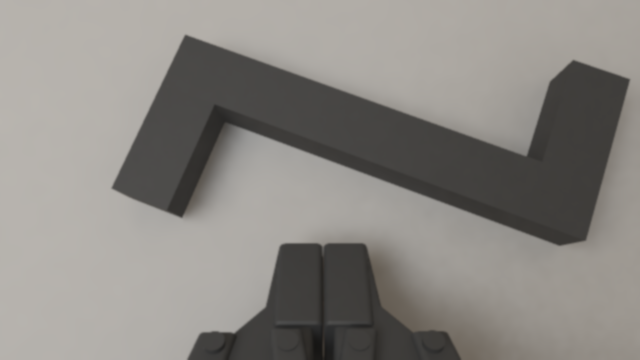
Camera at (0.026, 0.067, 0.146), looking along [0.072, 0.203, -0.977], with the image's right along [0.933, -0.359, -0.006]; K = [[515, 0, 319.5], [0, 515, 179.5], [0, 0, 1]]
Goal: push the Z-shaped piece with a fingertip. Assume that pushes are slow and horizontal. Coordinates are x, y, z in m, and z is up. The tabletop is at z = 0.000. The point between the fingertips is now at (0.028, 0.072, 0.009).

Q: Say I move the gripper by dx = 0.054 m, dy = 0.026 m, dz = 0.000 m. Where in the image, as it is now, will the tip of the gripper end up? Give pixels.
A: (469, 113)

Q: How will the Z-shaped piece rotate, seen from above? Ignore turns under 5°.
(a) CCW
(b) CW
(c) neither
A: a
